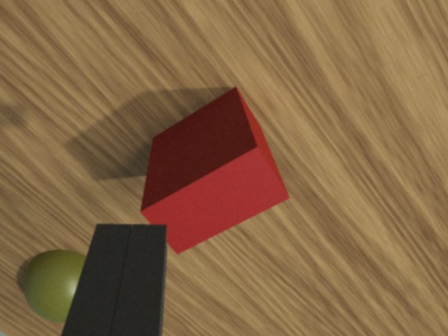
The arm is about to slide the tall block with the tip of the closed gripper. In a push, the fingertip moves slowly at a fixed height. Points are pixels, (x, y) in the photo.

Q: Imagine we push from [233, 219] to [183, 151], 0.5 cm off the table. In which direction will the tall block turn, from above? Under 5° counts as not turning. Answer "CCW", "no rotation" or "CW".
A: CW
